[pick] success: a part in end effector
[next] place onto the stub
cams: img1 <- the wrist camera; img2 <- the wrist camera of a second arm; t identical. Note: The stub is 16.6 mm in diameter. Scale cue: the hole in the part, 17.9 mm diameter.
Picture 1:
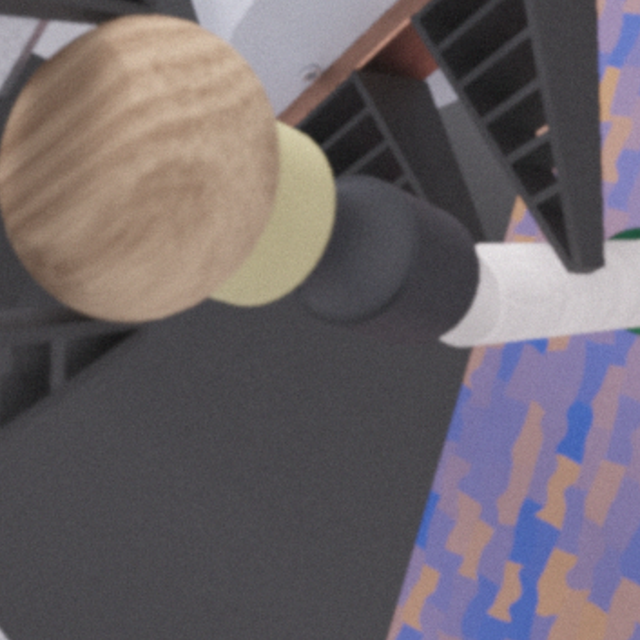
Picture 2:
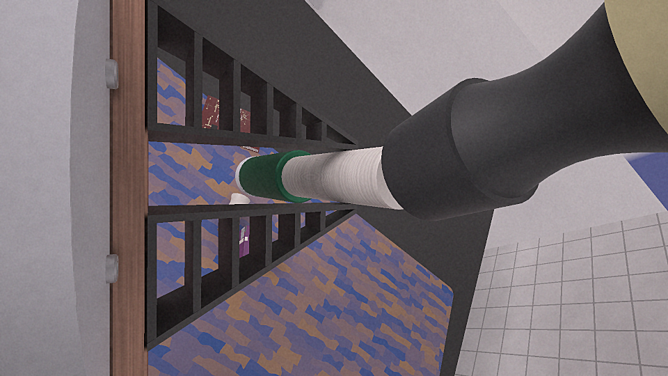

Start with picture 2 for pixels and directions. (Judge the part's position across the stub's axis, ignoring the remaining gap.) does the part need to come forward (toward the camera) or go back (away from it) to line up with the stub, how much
back, 3.6 mm
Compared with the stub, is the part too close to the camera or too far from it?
Too close
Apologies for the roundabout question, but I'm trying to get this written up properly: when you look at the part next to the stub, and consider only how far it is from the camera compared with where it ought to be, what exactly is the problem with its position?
It's too close to the camera
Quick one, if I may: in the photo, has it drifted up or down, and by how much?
Up, 1.7 mm
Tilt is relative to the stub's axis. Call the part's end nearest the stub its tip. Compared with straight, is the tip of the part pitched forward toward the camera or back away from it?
The tip is pitched back away from the camera.
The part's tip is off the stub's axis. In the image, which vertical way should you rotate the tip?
Up
